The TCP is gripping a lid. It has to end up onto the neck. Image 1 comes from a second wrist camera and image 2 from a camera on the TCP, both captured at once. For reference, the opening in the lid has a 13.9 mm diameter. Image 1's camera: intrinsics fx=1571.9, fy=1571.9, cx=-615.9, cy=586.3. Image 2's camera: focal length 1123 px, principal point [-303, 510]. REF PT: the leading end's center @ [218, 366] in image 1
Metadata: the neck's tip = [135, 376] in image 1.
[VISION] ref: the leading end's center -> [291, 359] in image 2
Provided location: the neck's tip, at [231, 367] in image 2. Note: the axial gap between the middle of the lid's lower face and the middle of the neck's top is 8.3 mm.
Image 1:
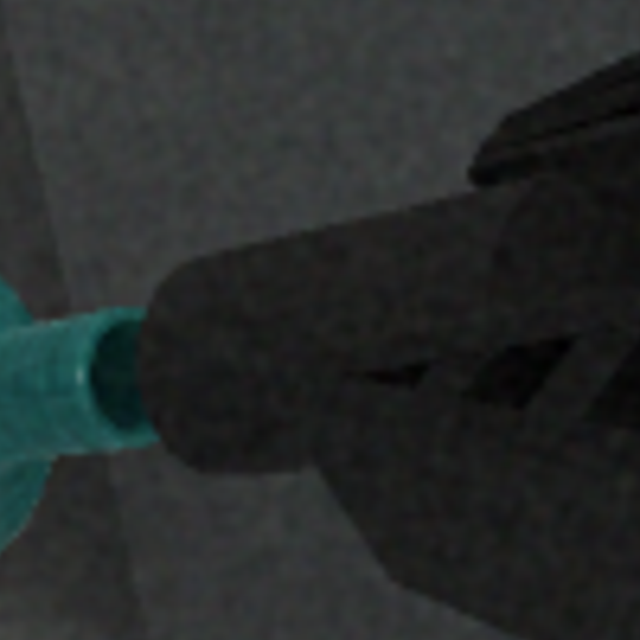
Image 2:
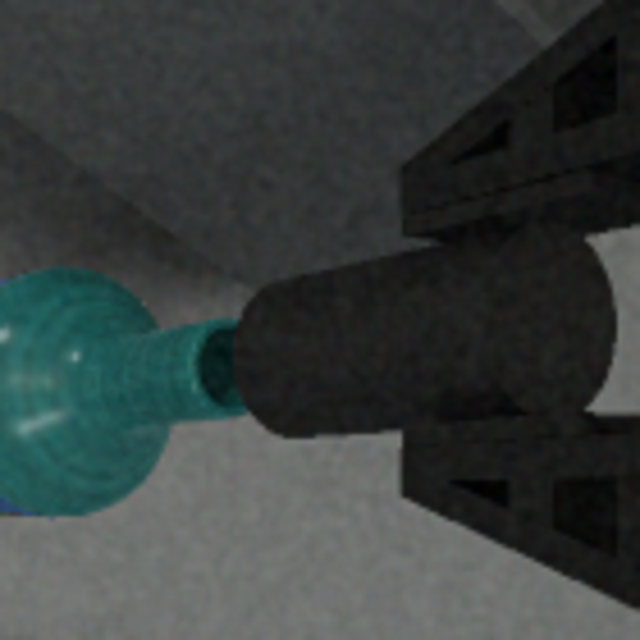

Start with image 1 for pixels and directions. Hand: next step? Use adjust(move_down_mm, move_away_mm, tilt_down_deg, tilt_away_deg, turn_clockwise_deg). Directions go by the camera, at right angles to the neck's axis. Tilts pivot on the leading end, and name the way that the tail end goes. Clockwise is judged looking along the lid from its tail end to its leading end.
adjust(-0.2, -0.2, 0, 0, 0)
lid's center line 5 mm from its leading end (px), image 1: [273, 357]
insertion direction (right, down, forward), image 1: [-0.35, 0.00, 0.94]
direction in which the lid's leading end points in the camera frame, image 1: [-0.35, 0.00, 0.94]
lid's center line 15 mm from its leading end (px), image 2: [417, 340]
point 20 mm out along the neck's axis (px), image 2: [385, 345]
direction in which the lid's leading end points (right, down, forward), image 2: [-0.35, 0.00, 0.94]
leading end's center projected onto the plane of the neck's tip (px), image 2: [232, 368]
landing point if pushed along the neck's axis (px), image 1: [137, 379]

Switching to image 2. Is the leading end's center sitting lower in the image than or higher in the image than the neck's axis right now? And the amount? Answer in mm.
0.0 mm
